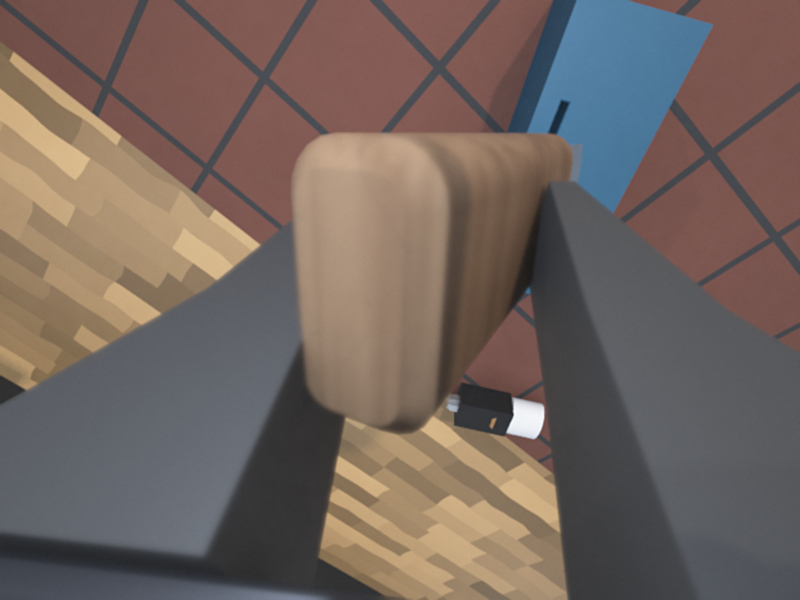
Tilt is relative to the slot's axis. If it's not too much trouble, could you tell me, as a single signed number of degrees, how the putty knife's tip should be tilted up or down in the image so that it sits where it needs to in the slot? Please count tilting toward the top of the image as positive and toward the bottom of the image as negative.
+9°
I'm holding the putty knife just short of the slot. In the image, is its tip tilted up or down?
Down
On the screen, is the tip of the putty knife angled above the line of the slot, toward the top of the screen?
No
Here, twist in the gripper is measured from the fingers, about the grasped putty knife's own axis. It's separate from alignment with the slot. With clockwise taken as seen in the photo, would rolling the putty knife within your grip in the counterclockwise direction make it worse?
No
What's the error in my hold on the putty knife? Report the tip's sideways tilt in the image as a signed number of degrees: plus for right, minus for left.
21°
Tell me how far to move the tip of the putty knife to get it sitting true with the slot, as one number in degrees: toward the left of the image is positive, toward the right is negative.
21°
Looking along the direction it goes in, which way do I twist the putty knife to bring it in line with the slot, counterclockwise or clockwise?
Twist it 15° clockwise.
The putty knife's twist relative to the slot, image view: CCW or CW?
CCW
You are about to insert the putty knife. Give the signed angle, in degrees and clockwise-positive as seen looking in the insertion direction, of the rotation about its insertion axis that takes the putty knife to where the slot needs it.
+15°
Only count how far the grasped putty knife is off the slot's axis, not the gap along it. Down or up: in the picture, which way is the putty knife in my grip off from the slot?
down
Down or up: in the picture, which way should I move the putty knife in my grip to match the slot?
up
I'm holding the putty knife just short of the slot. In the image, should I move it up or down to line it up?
up
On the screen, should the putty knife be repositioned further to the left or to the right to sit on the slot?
It should be repositioned further to the left.
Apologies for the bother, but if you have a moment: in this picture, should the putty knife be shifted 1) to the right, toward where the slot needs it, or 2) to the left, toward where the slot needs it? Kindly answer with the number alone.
2
